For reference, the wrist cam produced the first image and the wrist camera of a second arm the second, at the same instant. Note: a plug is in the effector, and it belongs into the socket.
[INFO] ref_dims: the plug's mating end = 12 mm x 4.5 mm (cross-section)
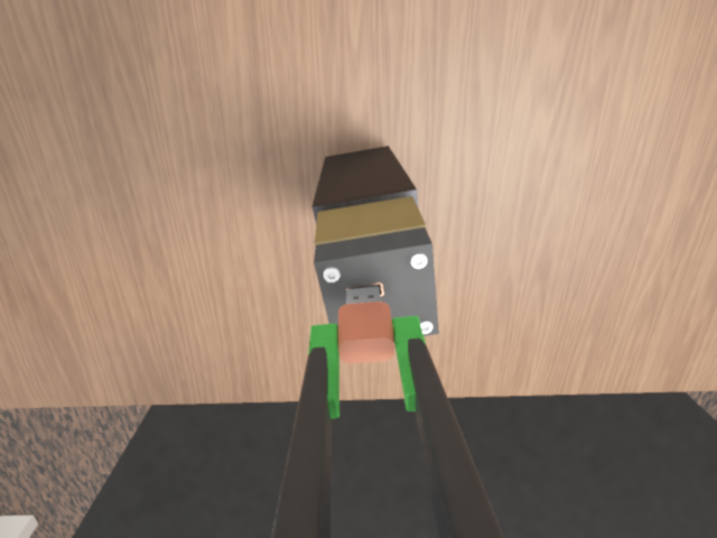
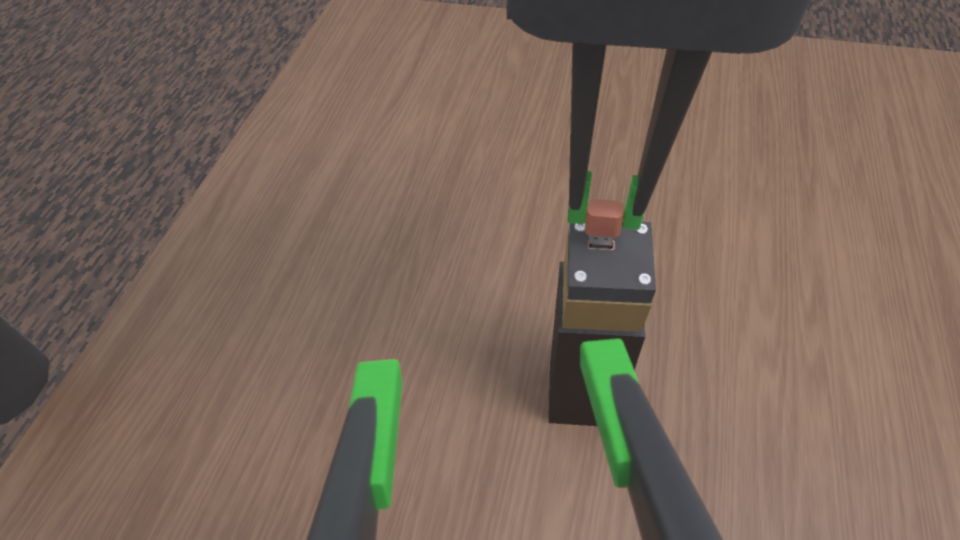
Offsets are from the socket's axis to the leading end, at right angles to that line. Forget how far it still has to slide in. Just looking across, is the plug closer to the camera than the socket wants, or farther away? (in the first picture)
closer
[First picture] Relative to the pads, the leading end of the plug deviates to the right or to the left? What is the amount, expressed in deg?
right, 1°
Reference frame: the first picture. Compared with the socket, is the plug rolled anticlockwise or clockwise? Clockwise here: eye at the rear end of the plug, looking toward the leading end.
clockwise
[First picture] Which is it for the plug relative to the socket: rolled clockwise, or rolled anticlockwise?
clockwise
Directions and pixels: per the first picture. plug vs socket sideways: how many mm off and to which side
0.7 mm, left
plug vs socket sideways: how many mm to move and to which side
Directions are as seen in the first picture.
0.7 mm, right
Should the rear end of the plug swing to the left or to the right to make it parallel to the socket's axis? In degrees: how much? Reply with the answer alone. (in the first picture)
right, 1°
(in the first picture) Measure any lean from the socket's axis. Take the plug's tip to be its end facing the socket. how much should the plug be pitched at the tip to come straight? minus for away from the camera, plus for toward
-3°
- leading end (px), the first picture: [363, 292]
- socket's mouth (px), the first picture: [365, 291]
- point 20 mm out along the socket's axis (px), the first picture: [368, 325]
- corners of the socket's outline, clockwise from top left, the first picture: [347, 289], [380, 283], [382, 294], [349, 299]
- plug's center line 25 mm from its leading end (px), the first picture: [366, 340]
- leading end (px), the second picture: [600, 240]
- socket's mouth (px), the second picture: [601, 244]
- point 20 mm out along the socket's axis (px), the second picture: [605, 221]
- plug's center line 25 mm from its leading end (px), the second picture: [604, 213]
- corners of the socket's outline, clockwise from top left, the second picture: [589, 240], [613, 241], [613, 249], [589, 248]
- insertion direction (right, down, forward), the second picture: [0.05, 0.52, 0.85]
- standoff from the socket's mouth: 1.9 mm
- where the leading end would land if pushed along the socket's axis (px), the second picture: [599, 242]
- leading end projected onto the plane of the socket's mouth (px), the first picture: [362, 289]
